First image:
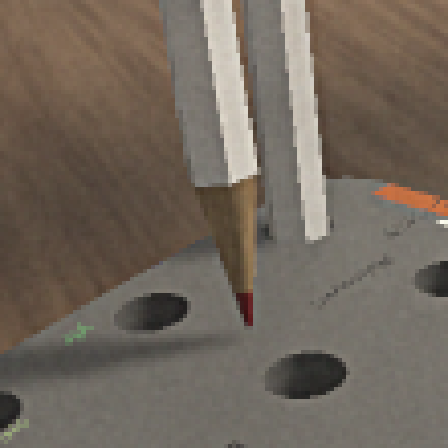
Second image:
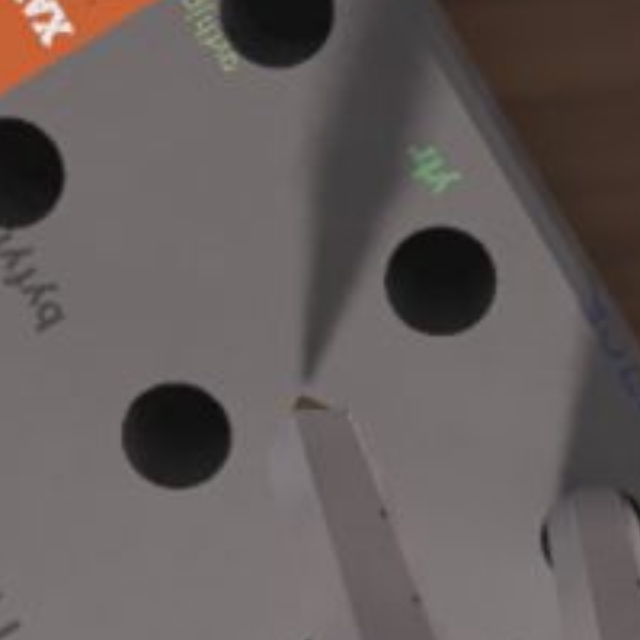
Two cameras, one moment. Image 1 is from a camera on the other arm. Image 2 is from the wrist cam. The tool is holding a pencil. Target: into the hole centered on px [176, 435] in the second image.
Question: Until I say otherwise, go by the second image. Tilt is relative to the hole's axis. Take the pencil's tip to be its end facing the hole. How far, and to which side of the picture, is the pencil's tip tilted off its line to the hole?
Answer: 7° to the left
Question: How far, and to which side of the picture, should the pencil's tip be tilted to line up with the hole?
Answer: 7° to the right
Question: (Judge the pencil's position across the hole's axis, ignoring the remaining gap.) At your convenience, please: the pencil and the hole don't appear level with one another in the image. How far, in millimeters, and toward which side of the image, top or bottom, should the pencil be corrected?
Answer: Toward the bottom, 3.9 mm
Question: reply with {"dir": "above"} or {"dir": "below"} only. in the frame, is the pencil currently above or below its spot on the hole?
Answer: {"dir": "above"}
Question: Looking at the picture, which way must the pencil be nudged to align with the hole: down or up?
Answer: Down
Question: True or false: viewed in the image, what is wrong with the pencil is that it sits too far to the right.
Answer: True
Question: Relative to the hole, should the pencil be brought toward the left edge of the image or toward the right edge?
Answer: It should be brought toward the left edge.
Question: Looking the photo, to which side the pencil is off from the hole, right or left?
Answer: Right
